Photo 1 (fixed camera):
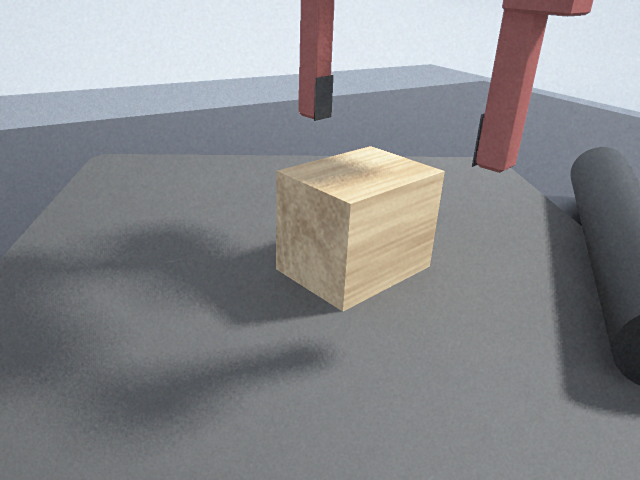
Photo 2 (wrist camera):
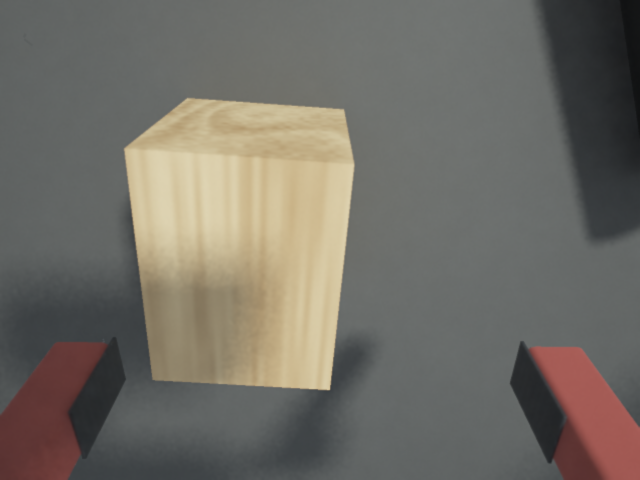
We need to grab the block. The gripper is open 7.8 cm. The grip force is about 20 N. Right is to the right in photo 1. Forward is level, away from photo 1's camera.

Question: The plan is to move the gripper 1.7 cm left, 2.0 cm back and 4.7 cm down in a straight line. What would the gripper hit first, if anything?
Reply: The block
